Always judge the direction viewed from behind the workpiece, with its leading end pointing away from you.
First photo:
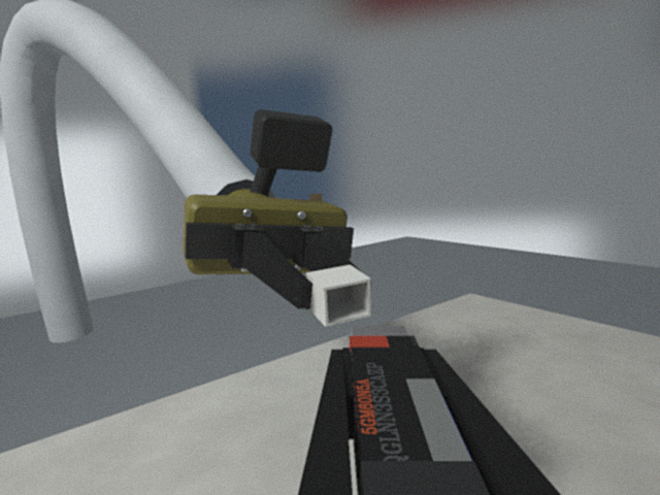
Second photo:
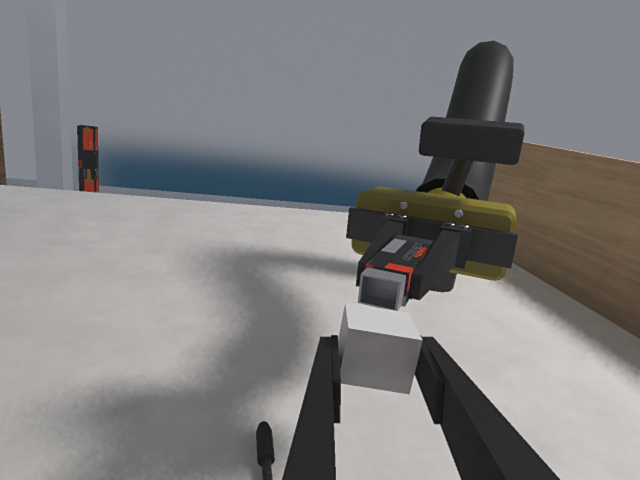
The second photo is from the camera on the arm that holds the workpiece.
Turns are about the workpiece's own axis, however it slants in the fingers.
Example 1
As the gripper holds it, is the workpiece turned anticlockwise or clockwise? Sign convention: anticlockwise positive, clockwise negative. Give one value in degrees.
-9.6
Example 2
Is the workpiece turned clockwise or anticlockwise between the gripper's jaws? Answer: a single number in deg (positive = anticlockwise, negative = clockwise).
-9.6
